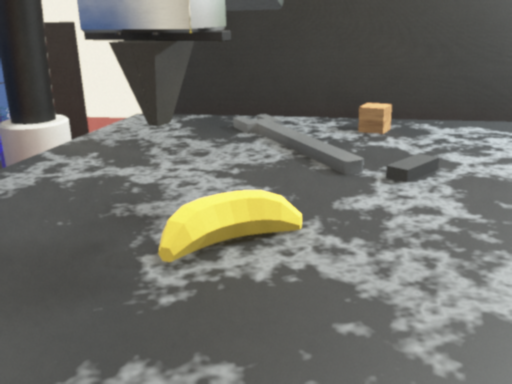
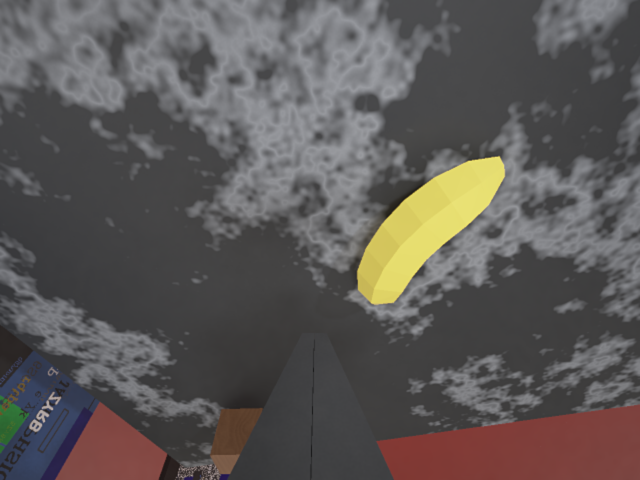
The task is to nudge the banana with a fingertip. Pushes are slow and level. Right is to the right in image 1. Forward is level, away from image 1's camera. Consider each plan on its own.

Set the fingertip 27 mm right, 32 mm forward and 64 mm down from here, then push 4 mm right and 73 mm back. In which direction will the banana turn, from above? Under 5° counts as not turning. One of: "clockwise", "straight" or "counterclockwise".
counterclockwise

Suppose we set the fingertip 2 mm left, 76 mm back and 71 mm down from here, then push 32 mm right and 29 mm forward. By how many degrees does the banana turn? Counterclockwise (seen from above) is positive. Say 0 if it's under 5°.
0

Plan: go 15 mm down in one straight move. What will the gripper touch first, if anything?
Nothing

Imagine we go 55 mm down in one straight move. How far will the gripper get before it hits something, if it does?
All the way

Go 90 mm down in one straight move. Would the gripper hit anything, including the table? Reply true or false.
true
